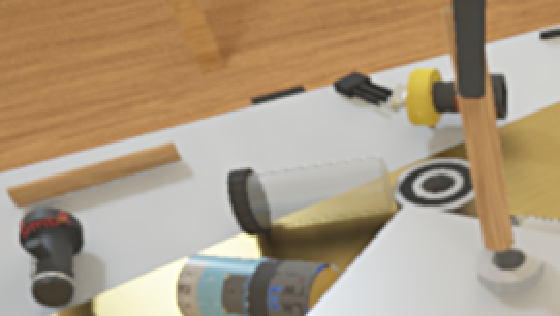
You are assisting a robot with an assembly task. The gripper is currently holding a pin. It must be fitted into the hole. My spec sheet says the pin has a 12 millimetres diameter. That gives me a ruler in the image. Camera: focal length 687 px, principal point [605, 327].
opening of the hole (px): [509, 259]
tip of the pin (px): [499, 243]
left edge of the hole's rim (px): [493, 261]
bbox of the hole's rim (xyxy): [493, 249, 524, 269]
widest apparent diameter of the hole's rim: 31 px
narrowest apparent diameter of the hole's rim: 20 px
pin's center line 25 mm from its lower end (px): [489, 184]
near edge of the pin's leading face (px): [500, 250]
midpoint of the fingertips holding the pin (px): [471, 86]
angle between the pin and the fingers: 10°
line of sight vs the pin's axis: 62°
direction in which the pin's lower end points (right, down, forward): [0.05, 0.81, 0.59]
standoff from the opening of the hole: 3 mm
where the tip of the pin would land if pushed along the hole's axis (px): [500, 249]
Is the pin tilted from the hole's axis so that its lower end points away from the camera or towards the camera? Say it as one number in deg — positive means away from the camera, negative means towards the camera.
-11
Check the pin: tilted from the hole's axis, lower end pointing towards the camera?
yes
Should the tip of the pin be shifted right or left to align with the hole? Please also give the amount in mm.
3 mm right
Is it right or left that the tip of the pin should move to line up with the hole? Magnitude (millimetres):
3 mm right
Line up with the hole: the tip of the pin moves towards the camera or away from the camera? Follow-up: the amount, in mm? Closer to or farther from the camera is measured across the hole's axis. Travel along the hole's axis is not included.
7 mm towards
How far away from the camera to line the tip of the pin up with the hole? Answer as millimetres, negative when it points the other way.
-7
